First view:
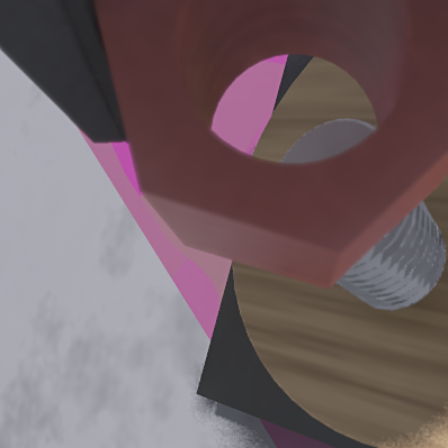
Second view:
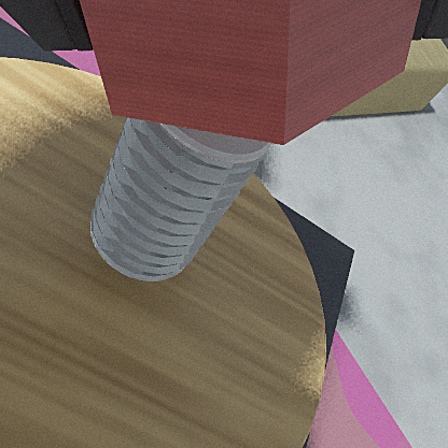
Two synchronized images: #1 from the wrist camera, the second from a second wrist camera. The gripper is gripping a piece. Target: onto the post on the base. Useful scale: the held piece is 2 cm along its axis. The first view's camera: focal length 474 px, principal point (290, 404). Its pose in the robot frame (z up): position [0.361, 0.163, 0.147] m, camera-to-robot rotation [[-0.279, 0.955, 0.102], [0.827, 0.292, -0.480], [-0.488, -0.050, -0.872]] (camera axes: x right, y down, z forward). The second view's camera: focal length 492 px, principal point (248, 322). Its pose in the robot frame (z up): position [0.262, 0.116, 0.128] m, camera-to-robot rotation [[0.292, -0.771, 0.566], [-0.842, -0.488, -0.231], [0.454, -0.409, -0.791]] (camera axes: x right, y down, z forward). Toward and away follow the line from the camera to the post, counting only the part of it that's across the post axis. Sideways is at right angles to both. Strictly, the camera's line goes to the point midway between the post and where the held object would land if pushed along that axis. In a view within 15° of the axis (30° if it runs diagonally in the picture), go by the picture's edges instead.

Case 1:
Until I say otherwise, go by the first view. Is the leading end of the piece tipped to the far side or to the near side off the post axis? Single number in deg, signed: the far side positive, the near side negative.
23
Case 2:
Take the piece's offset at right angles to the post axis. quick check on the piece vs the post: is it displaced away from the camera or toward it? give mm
away from the camera, 1.5 mm
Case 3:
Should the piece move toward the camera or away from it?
toward
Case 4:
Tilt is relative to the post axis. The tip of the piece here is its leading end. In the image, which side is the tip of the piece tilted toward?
Left
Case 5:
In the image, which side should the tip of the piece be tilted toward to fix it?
Right
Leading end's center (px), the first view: (294, 141)
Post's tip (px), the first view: (325, 186)
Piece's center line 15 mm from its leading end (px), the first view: (293, 75)
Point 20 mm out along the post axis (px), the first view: (260, 117)
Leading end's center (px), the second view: (244, 50)
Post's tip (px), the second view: (214, 99)
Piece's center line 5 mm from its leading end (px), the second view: (243, 12)
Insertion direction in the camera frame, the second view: [-0.45, 0.41, 0.79]
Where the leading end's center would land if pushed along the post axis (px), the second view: (214, 107)
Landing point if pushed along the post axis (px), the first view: (325, 175)
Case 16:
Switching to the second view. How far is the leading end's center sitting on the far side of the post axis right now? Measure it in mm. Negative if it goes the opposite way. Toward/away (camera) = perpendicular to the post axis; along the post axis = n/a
-1.8
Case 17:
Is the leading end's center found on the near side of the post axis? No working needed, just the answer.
Yes
